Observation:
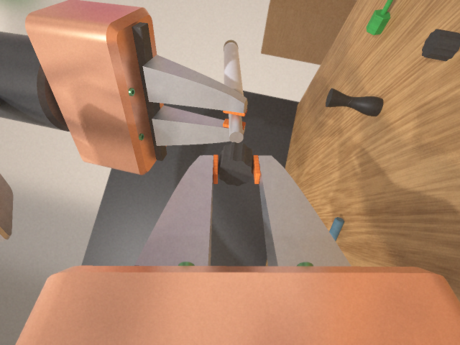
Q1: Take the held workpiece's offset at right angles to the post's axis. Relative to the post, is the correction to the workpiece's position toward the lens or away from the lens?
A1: Away from the lens
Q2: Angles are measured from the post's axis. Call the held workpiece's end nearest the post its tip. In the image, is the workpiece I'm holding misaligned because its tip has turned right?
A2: Yes
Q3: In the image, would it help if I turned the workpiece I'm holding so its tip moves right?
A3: No
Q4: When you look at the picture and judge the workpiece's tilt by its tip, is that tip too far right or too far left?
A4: The tip is too far right.
